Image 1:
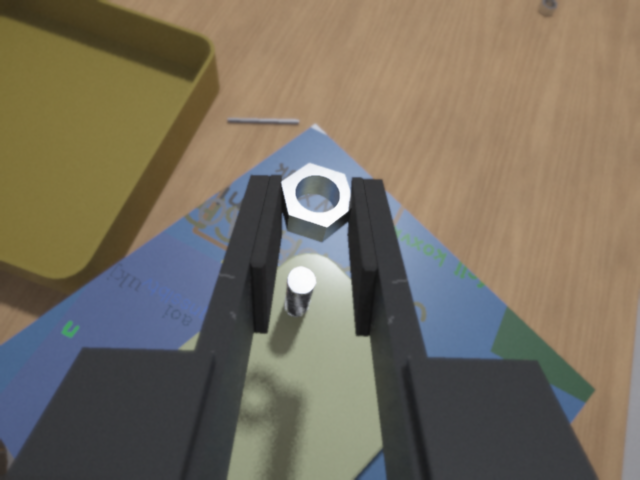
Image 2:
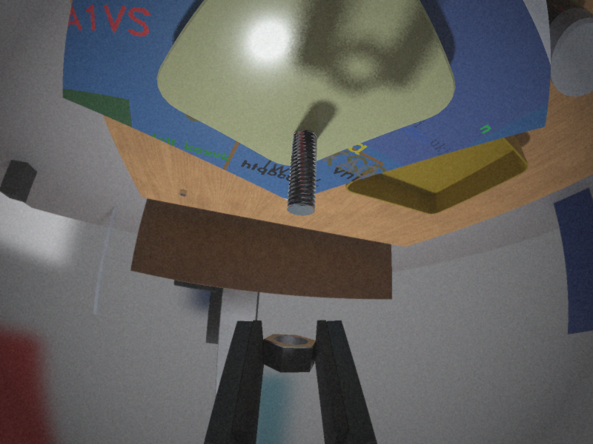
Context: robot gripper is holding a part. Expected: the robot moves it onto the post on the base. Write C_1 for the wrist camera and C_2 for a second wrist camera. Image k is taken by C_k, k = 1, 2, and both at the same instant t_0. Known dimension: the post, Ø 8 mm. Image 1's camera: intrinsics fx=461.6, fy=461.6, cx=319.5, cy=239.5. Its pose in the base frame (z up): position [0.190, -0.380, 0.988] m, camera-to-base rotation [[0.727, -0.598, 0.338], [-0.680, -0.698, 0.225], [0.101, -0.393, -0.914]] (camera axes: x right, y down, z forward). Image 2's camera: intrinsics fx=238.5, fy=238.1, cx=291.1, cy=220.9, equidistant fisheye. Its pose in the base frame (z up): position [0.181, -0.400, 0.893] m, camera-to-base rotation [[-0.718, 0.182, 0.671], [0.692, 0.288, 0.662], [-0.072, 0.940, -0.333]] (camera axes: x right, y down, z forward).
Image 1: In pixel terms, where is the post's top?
(301, 280)
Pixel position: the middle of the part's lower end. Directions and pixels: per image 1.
(313, 212)
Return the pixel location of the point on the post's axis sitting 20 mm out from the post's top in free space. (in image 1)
(307, 253)
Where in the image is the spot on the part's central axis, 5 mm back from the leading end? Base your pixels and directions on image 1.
(316, 198)
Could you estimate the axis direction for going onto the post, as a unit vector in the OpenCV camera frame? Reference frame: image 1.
[-0.10, 0.39, 0.91]
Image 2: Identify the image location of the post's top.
(300, 210)
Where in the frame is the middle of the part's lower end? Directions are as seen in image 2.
(291, 340)
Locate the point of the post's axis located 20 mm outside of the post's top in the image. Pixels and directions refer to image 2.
(295, 284)
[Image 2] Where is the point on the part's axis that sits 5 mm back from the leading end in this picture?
(289, 357)
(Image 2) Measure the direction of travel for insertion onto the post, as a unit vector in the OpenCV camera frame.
[0.07, -0.94, 0.33]
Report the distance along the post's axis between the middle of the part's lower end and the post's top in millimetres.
34.7 mm
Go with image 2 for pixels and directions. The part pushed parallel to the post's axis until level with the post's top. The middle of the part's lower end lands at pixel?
(299, 215)
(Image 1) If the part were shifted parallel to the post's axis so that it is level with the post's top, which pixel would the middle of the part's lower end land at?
(302, 268)
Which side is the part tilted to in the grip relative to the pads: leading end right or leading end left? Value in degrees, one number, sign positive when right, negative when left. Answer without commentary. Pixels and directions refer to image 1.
-6
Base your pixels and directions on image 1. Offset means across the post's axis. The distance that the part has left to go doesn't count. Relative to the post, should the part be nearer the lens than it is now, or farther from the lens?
Nearer
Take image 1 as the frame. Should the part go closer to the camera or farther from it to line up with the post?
Closer
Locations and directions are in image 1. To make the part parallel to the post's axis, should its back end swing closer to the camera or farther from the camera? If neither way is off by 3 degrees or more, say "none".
closer
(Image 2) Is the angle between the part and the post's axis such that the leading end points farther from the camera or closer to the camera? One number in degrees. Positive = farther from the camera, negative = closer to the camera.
-5
